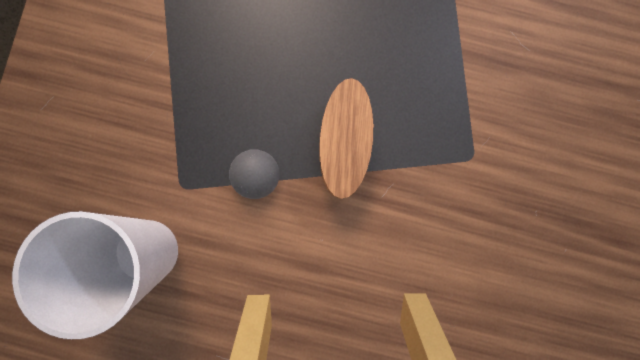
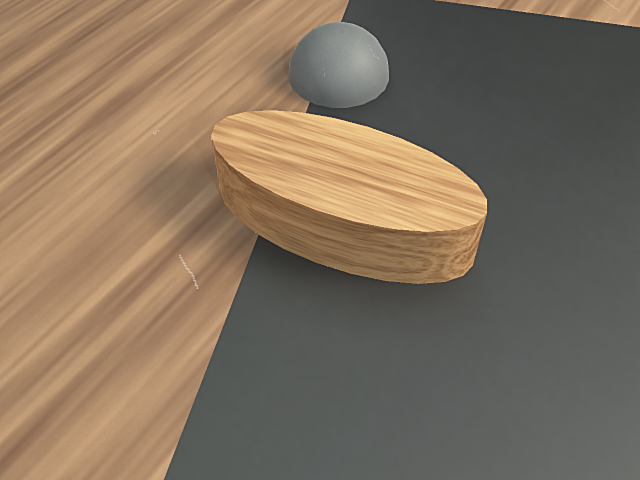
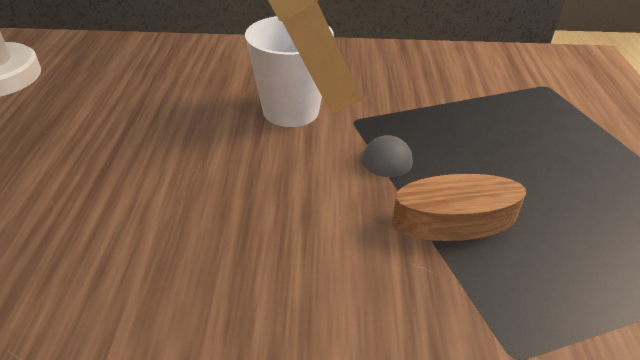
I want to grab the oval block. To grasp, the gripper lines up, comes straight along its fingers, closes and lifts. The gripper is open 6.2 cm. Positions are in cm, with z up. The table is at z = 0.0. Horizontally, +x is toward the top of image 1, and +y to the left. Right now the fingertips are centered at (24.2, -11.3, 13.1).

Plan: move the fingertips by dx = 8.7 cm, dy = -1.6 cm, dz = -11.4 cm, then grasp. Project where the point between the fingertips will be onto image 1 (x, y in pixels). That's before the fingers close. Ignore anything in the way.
(345, 156)

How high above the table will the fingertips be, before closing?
1.7 cm

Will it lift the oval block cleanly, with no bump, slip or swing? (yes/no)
yes

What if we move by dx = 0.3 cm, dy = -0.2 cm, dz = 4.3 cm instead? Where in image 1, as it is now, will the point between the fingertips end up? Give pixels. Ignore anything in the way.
(349, 345)

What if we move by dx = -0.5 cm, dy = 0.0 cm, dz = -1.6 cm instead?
(334, 307)

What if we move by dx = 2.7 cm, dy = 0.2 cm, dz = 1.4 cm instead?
(334, 255)
